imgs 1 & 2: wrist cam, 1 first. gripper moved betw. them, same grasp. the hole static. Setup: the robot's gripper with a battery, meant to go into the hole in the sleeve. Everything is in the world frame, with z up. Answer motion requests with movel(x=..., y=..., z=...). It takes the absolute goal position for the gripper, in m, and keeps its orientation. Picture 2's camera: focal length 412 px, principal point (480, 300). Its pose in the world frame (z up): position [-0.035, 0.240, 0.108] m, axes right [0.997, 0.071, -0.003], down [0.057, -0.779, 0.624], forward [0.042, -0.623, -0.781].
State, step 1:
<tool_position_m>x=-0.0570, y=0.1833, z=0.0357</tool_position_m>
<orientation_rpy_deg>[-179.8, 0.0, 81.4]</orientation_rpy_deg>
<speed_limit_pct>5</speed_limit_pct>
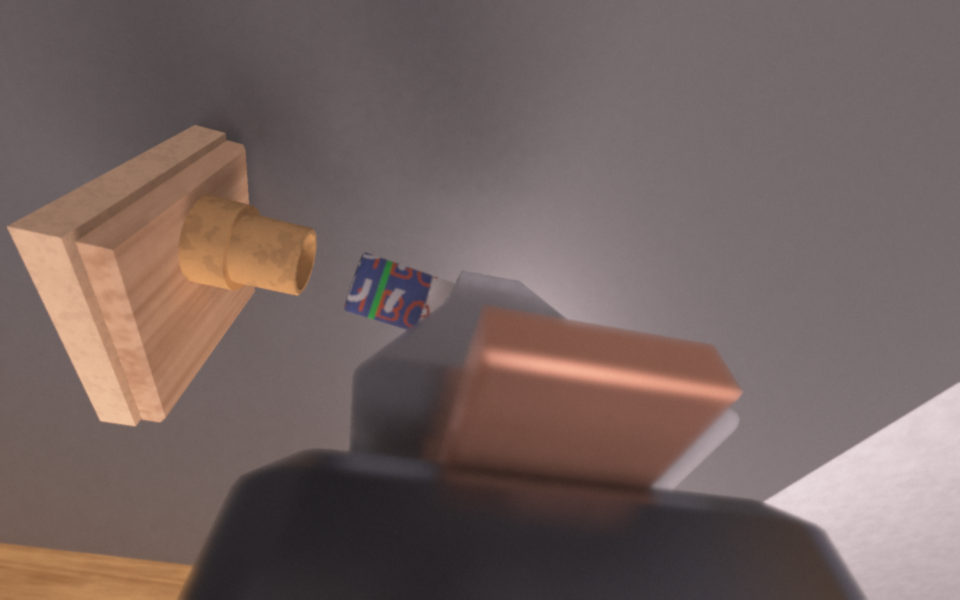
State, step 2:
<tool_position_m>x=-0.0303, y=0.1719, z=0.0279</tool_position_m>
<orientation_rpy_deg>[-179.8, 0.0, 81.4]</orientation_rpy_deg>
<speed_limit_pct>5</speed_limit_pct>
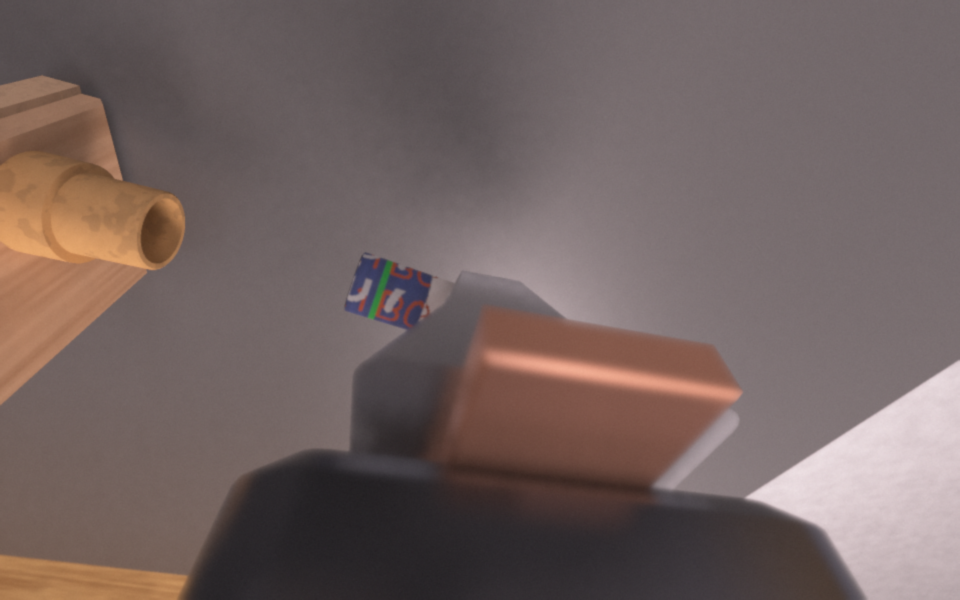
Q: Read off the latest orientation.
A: [-179.8, 0.0, 81.4]
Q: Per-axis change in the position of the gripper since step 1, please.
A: x=0.0267, y=-0.0114, z=-0.0078
